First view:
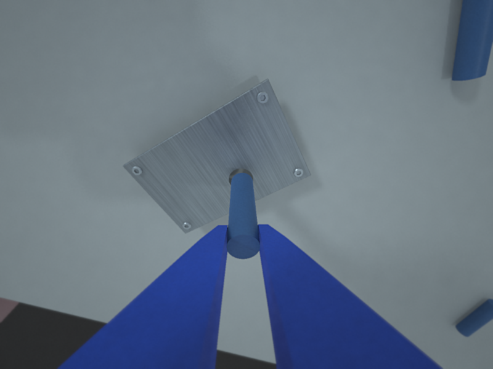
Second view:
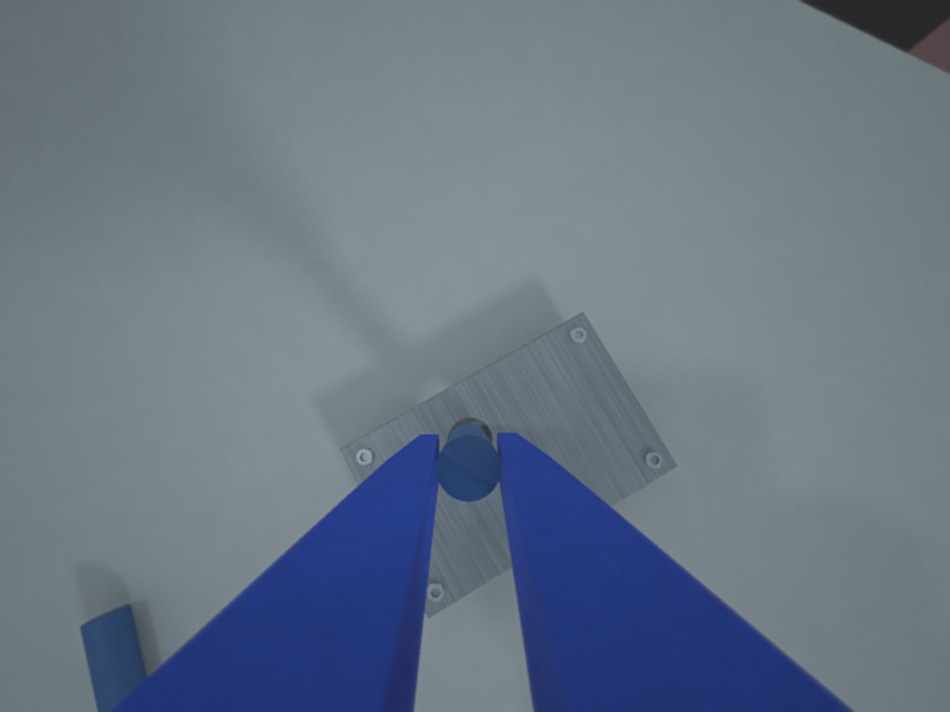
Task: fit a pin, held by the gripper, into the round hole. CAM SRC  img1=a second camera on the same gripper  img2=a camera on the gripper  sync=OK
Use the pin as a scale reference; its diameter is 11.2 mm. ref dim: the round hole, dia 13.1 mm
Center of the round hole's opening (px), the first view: (241, 179)
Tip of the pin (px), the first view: (242, 182)
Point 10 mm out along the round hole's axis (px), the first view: (241, 188)
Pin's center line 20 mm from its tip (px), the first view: (242, 204)
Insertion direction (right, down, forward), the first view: [-0.03, -0.49, 0.87]
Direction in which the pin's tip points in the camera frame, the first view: [-0.03, -0.49, 0.87]
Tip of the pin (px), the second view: (468, 444)
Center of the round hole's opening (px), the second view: (470, 440)
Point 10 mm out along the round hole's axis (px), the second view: (470, 443)
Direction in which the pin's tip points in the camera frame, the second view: [-0.02, 0.12, 0.99]
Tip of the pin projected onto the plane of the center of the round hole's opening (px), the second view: (468, 442)
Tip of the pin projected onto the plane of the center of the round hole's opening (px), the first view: (242, 178)
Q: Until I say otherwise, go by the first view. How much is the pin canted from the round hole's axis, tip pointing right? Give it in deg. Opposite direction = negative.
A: 0
